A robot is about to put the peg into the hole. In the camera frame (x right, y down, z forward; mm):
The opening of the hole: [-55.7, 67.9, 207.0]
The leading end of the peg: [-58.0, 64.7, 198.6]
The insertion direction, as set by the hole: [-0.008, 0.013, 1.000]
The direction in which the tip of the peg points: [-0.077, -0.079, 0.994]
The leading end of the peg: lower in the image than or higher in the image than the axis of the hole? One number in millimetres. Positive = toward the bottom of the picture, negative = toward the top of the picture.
-3
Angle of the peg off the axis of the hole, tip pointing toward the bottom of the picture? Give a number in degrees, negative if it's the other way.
-5
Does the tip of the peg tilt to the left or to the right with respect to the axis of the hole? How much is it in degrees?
4° left
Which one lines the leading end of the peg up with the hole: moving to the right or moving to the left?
right
